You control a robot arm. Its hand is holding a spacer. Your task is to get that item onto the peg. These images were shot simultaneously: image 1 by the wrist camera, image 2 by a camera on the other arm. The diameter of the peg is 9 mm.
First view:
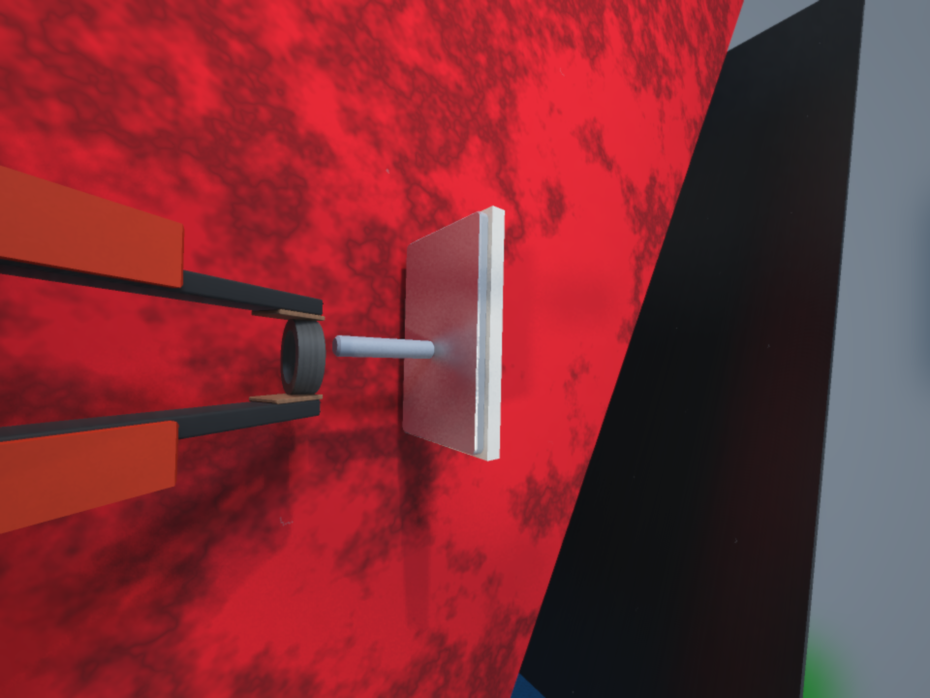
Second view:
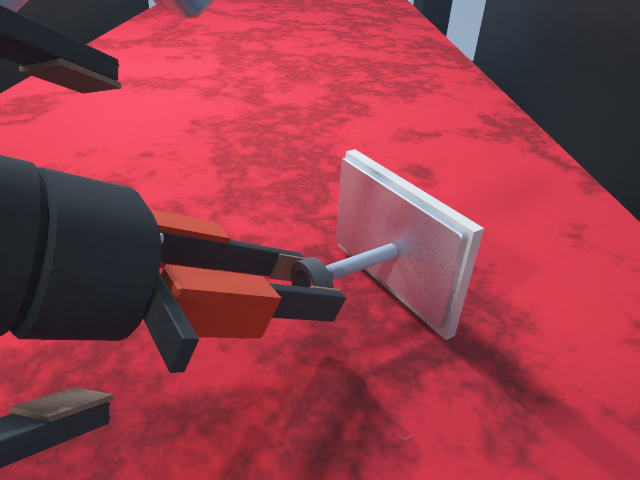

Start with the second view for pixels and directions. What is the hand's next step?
It's lined up and straight, so guide it straight on.
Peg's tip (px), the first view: (334, 345)
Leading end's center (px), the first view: (314, 357)
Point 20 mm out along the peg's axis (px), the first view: (282, 343)
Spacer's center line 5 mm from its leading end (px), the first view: (301, 357)
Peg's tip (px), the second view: (327, 273)
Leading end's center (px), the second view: (319, 282)
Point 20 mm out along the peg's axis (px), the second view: (295, 284)
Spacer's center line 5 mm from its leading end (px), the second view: (311, 285)
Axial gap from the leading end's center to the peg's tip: 8 mm
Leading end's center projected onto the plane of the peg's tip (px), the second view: (332, 278)
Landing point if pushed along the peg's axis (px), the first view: (334, 357)
